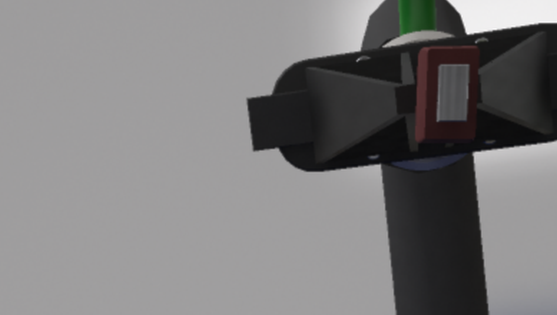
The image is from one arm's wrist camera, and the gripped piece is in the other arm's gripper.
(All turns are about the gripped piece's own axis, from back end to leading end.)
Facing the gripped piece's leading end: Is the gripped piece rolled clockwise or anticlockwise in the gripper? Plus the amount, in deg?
Clockwise, 7°
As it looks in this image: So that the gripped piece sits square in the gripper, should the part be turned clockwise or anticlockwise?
Anticlockwise
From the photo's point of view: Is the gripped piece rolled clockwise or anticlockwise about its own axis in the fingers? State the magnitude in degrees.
Clockwise, 7°
